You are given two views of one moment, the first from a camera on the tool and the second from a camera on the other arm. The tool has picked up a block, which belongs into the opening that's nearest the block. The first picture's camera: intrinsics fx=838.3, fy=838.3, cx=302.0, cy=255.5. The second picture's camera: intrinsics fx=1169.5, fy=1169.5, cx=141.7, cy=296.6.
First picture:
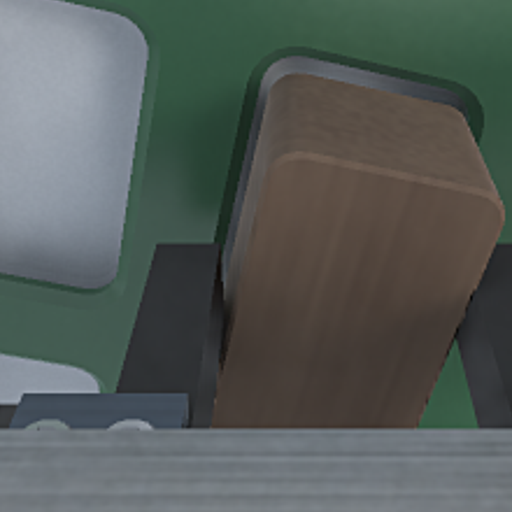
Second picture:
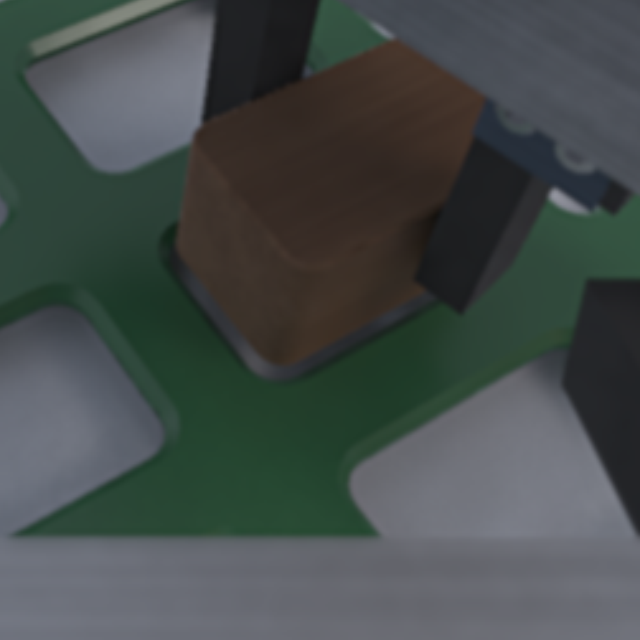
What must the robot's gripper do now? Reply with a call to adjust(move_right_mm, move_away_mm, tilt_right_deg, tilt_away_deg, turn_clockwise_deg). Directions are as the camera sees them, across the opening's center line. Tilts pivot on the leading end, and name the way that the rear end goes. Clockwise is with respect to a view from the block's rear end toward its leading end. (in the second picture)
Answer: adjust(-0.1, 0.3, 0, 0, 0)
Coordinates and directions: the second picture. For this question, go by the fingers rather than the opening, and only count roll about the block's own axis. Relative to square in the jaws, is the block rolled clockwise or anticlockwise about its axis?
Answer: Clockwise
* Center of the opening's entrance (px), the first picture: (333, 221)
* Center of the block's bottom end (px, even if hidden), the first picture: (335, 226)
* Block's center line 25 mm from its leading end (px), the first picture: (343, 322)
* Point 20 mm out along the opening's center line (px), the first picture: (338, 294)
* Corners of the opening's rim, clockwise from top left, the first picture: (268, 52), (481, 101), (385, 356), (208, 323)
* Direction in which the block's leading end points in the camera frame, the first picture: [-0.01, -0.54, 0.84]
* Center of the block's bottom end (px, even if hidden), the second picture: (334, 245)
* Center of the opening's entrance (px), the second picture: (333, 248)
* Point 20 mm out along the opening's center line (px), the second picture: (359, 169)
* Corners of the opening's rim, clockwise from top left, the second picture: (157, 241), (387, 130), (507, 254), (270, 385)
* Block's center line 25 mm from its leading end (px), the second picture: (368, 145)
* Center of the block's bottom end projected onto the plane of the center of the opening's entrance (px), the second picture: (333, 249)
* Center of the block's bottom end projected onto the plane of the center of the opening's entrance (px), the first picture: (334, 222)
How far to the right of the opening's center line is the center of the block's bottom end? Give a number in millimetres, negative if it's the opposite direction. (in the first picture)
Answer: 0.2
